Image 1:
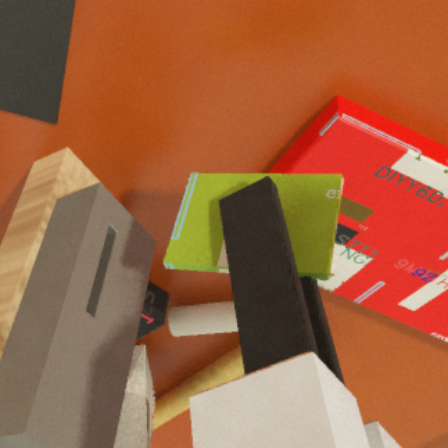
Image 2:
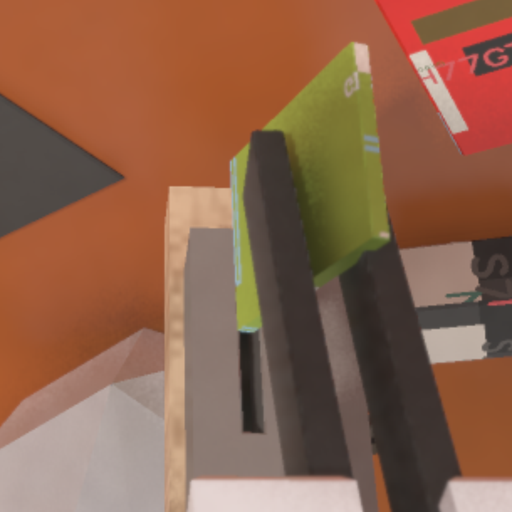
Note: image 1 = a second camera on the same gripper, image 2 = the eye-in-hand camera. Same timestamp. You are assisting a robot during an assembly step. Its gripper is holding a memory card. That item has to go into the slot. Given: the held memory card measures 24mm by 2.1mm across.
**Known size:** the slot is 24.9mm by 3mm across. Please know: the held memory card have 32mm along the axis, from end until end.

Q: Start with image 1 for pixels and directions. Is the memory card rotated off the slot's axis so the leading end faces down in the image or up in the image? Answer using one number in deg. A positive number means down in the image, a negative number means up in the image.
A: -19.2
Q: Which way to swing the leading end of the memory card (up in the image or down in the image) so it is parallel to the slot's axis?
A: down
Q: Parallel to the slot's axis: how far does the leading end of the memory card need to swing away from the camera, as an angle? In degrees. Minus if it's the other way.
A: +7.7
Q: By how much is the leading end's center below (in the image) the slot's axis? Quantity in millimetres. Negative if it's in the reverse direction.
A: -5.5
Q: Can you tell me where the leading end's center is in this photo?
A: (178, 218)
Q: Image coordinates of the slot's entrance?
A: (103, 269)
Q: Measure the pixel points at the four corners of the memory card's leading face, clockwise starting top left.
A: (190, 172), (192, 179), (165, 268), (162, 262)
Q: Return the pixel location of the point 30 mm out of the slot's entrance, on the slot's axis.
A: (217, 234)
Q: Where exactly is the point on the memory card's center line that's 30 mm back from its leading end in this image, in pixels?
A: (325, 224)
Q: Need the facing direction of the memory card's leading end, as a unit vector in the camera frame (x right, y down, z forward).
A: [-0.90, -0.03, 0.44]
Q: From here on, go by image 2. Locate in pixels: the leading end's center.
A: (240, 244)
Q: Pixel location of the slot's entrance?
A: (250, 350)
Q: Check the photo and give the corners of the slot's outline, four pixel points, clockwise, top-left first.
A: (236, 274), (256, 275), (264, 432), (243, 431)
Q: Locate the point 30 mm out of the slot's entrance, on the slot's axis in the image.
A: (279, 241)
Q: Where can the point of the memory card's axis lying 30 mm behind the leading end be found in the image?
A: (361, 144)
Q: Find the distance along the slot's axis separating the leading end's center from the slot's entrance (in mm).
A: 22.3 mm
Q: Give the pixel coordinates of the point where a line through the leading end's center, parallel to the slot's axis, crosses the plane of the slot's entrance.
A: (223, 324)
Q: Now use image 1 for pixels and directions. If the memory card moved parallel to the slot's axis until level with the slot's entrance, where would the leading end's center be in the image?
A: (97, 245)
